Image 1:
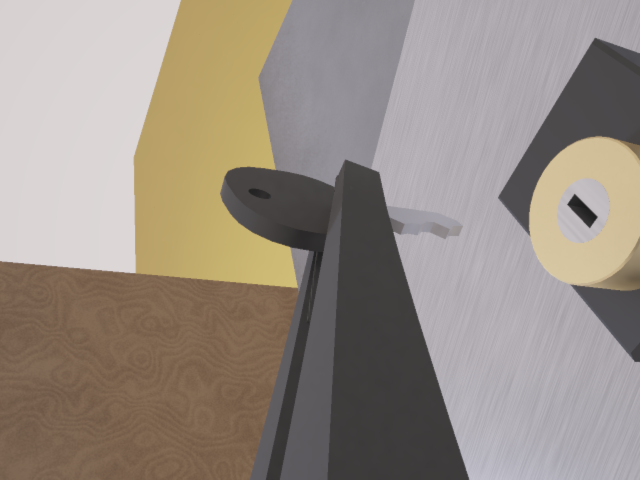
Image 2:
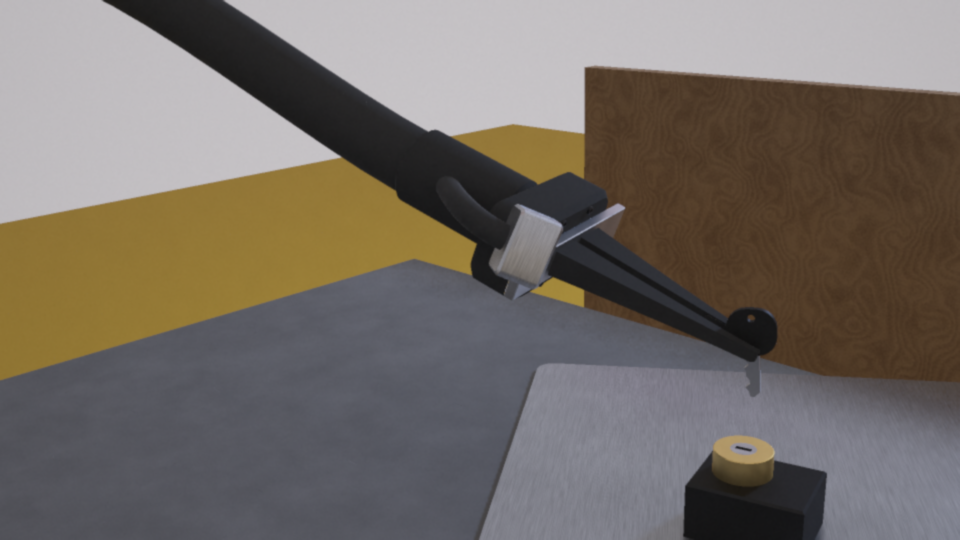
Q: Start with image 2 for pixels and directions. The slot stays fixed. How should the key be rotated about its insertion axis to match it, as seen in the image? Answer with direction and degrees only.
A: clockwise 10 degrees
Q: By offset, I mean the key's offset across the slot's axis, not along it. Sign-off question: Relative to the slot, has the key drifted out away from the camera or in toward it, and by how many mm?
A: Out away from the camera, 8.9 mm
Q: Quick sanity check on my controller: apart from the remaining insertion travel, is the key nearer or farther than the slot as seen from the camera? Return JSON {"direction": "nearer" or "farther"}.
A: {"direction": "farther"}
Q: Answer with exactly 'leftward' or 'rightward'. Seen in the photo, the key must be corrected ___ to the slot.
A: leftward
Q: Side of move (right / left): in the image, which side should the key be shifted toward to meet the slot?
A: Left
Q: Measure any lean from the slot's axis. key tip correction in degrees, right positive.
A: -4
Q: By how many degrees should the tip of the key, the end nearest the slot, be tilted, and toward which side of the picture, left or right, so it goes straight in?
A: 4° to the left
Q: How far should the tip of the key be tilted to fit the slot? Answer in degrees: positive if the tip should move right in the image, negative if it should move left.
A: -4°
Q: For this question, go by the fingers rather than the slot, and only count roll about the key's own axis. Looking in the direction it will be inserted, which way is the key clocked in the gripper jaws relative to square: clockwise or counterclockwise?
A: Counterclockwise
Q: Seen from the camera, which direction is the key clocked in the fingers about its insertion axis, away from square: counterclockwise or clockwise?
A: counterclockwise
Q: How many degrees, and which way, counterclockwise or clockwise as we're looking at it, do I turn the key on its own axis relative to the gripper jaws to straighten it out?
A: 10 degrees clockwise
